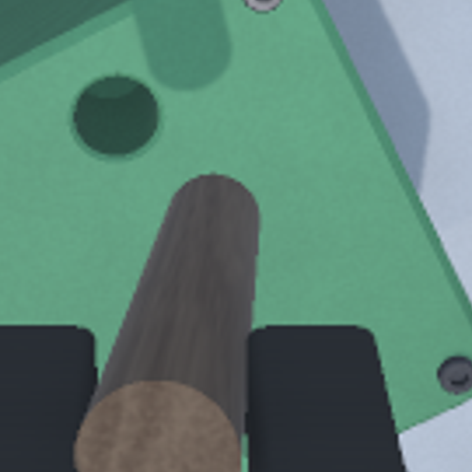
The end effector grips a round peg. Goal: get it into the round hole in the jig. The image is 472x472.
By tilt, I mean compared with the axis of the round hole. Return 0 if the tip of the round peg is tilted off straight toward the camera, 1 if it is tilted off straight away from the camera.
1
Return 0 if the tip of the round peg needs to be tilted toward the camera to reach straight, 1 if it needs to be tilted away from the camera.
0
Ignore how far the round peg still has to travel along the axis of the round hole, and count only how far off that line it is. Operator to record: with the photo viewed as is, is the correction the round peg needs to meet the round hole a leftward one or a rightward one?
Leftward
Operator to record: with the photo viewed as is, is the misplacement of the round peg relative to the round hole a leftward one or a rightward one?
Rightward
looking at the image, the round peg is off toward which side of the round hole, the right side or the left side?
the right side
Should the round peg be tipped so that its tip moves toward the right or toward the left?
Its tip should move toward the left.
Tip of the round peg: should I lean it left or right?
Left.
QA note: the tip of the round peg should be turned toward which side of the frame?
Left
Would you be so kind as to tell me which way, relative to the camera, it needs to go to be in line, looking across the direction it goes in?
Toward the camera
